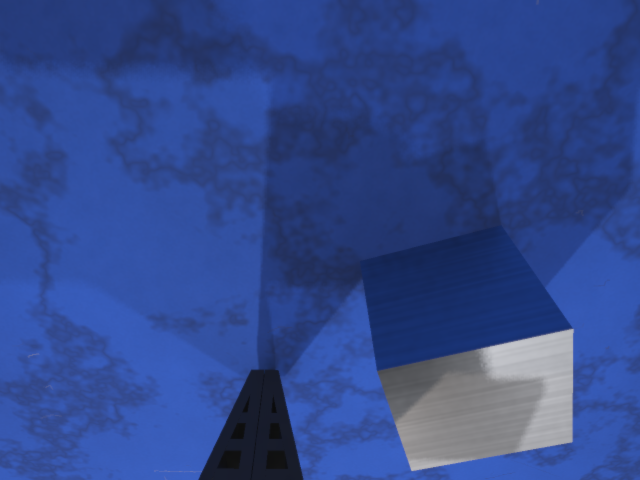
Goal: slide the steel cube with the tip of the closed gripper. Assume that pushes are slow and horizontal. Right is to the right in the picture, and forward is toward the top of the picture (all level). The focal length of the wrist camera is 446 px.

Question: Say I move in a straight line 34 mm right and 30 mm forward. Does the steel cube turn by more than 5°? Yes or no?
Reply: Yes

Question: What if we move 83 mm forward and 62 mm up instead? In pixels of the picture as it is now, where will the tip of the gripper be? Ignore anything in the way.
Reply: (71, 307)

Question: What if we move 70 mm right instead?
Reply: (521, 381)
